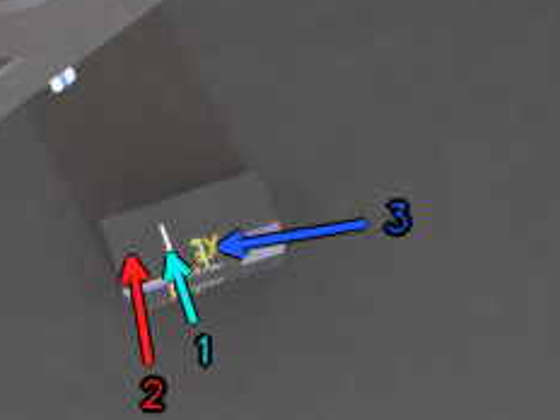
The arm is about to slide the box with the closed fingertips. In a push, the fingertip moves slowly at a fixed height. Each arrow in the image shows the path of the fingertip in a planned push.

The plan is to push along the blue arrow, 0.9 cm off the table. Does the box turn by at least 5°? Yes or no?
No
